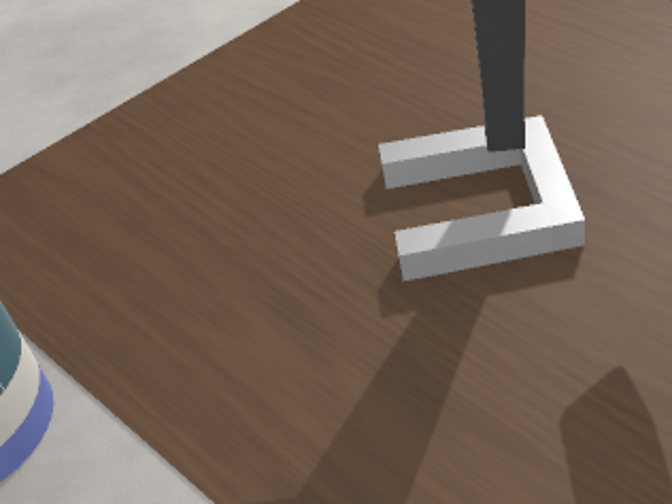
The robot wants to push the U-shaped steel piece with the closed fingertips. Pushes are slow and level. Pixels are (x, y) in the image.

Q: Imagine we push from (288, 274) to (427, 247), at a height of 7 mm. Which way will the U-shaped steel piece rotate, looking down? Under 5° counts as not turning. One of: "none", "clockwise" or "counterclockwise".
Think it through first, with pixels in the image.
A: In the image, it goes mostly right.
The center of mass is at (492, 190).
The push's line passes below the center of mass.
Pushing right, below the center of mass, turns it counterclockwise.
Answer: counterclockwise
